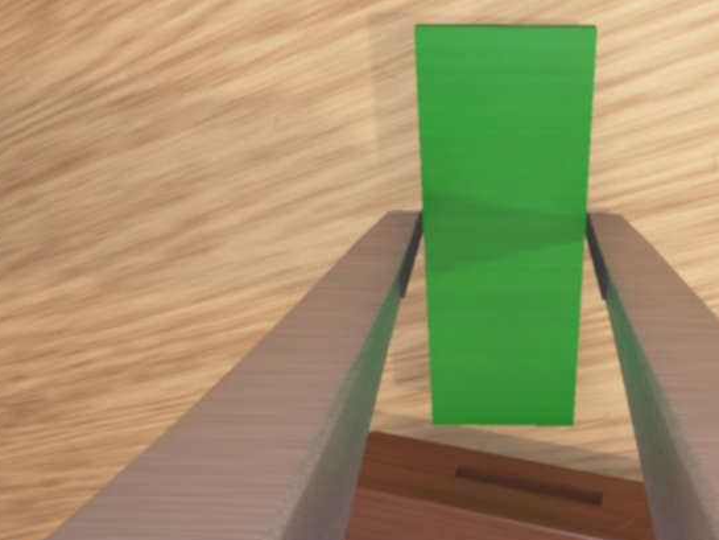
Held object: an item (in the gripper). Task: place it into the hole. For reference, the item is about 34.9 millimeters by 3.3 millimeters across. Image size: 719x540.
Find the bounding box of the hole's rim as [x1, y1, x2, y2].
[454, 463, 603, 506]
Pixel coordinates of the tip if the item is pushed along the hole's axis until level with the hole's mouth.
[502, 453]
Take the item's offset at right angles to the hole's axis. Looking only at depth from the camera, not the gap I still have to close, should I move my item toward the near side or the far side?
Toward the near side.
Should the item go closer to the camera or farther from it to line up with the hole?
Closer
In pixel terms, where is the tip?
[502, 421]
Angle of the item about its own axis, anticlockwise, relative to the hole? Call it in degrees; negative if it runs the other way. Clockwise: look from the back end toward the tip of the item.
14
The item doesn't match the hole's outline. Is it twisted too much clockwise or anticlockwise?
anticlockwise
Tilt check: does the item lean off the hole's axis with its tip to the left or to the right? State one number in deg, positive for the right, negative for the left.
0
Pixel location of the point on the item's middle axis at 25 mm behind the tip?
[503, 337]
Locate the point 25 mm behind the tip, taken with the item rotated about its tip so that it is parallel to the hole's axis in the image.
[503, 337]
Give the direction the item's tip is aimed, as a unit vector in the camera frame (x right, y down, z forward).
[0.00, 0.90, 0.43]
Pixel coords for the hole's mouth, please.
[527, 484]
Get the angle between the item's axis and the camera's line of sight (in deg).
49
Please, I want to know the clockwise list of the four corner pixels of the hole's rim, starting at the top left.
[459, 463], [603, 492], [600, 506], [454, 476]
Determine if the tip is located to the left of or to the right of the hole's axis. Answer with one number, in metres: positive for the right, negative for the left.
-0.0064
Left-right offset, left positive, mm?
6.4 mm
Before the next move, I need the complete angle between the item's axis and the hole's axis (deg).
0
